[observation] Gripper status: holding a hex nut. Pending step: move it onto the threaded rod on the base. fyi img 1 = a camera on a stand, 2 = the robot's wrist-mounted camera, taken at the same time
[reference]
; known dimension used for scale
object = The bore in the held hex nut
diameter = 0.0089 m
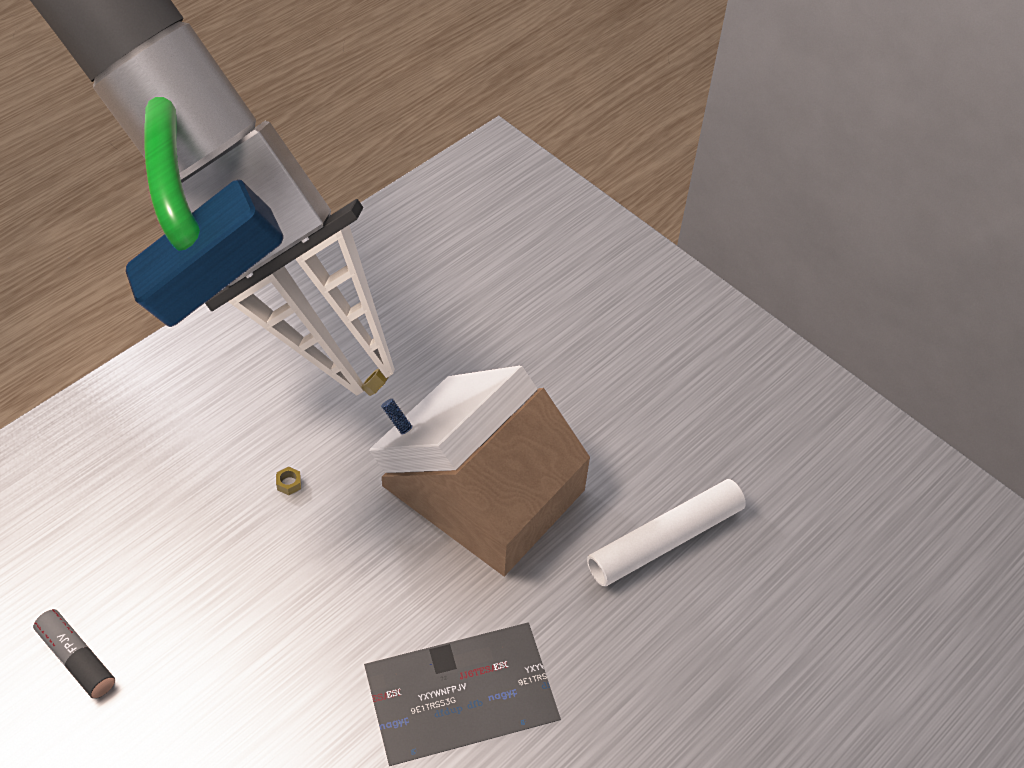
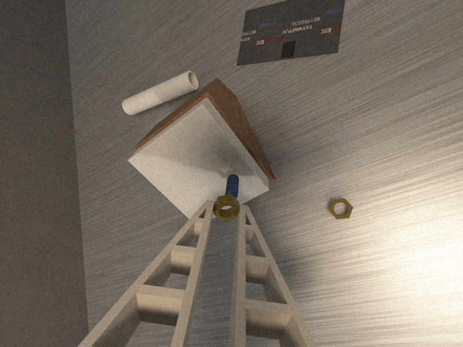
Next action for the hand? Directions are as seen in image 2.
Swing the hex nut's tail end 13° to the left, pivoting on its leading end. Move the hex nut 3 mm to the right and 2 mm away from the viewer. Then guide it straight on.
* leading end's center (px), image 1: (379, 386)
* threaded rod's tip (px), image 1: (386, 402)
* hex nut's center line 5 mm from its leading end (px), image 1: (372, 379)
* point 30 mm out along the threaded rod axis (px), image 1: (354, 356)
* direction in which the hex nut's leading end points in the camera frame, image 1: [0.71, 0.67, 0.23]
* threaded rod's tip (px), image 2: (231, 196)
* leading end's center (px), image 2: (225, 203)
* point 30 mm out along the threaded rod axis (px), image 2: (227, 233)
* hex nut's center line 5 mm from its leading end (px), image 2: (226, 209)
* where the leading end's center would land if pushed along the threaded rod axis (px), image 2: (227, 192)
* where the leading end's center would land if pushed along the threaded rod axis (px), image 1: (390, 401)

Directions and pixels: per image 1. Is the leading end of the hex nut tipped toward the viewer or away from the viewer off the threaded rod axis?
toward

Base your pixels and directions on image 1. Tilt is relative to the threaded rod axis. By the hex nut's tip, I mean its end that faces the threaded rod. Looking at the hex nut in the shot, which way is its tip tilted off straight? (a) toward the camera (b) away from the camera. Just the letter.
a
